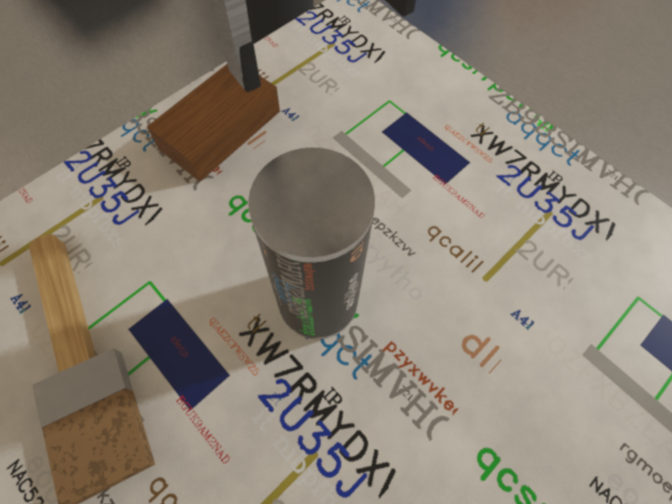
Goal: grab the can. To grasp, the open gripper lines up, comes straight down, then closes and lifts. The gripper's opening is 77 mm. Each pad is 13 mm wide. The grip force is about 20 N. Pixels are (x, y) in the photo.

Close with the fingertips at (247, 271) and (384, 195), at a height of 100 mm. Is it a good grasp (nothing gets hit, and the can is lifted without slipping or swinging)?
Yes
